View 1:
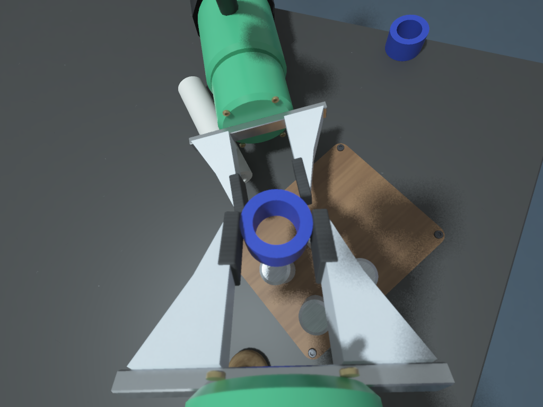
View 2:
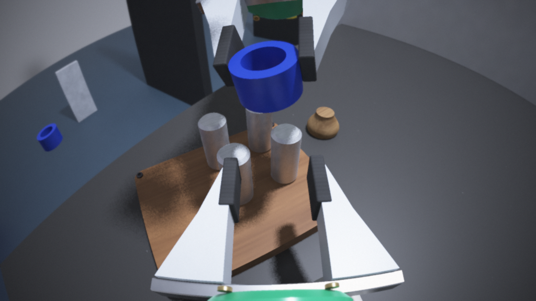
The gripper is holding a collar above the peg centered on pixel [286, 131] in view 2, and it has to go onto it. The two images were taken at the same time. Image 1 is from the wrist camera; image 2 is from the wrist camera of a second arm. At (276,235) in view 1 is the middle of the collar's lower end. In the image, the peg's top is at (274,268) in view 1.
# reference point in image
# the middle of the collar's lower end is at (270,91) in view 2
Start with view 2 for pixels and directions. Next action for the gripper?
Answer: Tilt the collar's back end 10 degrees right and 8 degrees away from the camera, pivoting on its leading end. Shift the collar 10 mm right and 15 mm away from the camera. Then guide it straight on.
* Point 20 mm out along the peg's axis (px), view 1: (268,268)
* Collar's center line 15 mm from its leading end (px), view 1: (276,225)
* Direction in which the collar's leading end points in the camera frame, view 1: [0.02, 0.41, 0.91]
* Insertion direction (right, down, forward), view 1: [0.17, 0.25, 0.95]
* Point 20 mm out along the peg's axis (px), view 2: (287,106)
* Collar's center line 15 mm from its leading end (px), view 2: (265,66)
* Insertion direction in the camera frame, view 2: [0.00, 0.72, 0.70]
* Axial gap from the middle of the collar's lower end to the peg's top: 39 mm
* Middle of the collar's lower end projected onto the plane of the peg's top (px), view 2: (270,146)
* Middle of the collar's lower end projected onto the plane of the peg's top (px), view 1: (285,243)
